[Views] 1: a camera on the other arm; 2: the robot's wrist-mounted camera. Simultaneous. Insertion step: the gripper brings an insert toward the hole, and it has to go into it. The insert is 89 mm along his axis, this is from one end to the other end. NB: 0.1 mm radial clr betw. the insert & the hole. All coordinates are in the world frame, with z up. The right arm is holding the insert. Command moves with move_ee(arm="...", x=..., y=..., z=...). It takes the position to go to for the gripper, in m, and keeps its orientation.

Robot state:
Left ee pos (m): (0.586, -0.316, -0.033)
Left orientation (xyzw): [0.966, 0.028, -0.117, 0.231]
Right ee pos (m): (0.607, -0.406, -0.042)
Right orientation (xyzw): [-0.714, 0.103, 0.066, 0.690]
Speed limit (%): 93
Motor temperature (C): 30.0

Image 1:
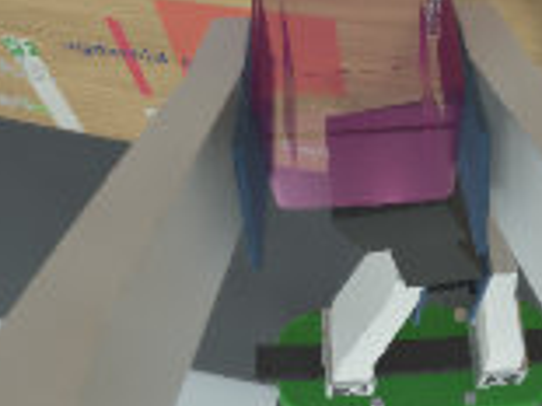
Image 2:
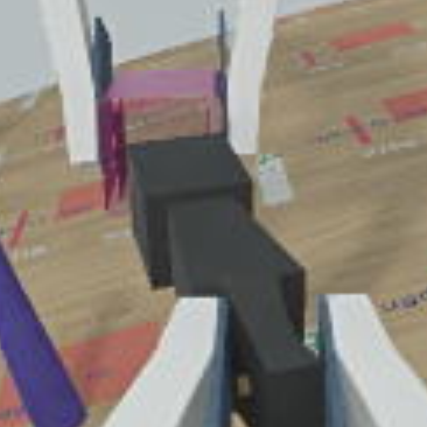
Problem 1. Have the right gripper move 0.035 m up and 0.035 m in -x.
move_ee(arm="right", x=0.572, y=-0.406, z=-0.007)
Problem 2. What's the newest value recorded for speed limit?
93%
